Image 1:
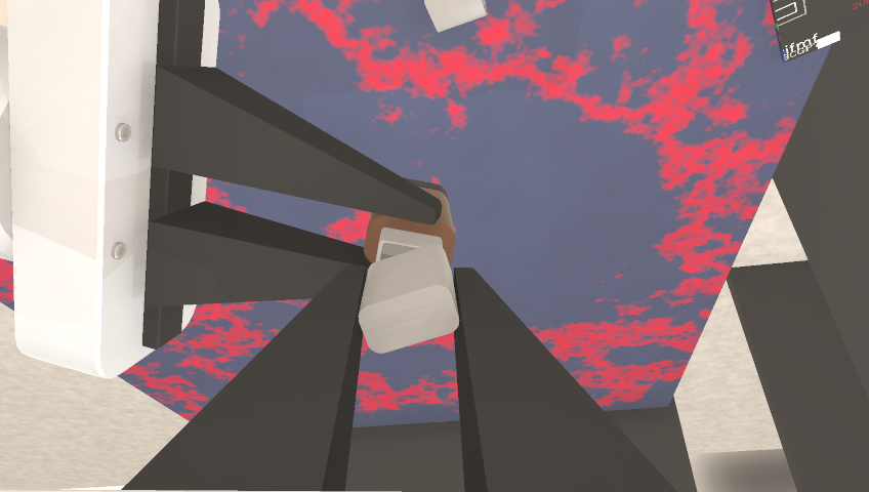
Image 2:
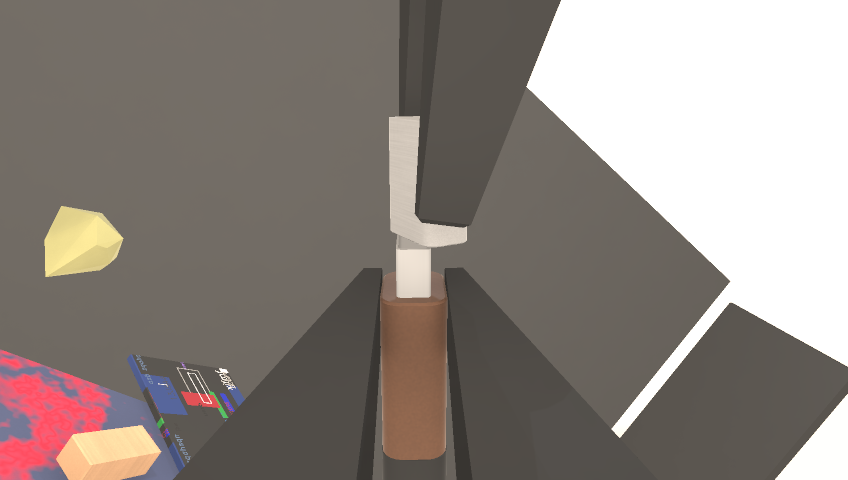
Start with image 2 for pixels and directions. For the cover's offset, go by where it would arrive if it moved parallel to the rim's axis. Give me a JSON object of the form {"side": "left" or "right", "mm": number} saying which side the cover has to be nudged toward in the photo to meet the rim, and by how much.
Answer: {"side": "left", "mm": 3.4}
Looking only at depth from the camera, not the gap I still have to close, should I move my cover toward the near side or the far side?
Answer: Toward the near side.
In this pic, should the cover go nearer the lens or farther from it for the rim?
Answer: Nearer
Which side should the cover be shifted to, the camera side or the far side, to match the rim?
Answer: The camera side, 0.9 mm.
